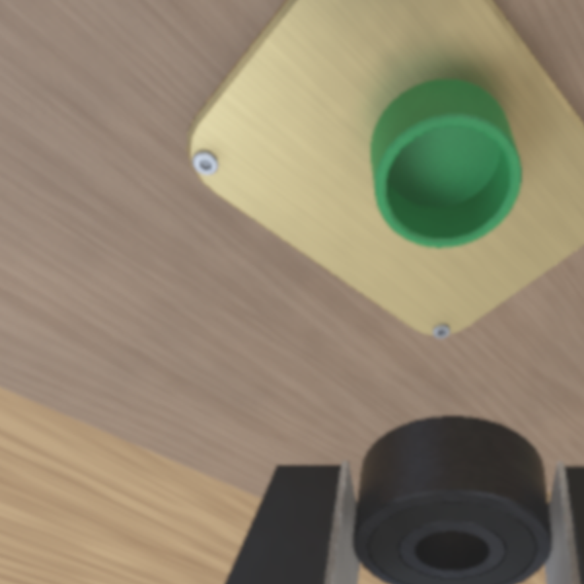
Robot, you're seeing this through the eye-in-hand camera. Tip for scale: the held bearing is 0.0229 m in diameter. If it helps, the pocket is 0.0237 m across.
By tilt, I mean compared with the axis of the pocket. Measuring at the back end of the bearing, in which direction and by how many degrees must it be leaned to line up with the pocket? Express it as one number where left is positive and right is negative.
-6.9°

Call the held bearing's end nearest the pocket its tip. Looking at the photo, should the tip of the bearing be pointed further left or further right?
It should be pointed further left.

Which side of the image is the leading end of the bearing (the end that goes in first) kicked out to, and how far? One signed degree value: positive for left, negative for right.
-6.9°

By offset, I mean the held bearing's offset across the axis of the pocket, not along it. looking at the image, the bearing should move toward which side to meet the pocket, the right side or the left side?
the right side

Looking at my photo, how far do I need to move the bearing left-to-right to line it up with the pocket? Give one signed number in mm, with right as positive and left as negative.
+8 mm

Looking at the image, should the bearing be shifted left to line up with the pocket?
No

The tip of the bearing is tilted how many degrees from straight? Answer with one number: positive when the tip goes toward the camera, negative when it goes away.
-8.8°

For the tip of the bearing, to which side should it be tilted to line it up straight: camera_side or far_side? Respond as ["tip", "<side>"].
["tip", "camera_side"]

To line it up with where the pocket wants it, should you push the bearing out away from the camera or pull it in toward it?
Push out

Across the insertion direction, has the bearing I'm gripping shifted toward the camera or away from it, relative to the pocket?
It has shifted toward the camera.

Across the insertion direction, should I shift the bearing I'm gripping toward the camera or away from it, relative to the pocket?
I should shift it away from the camera.
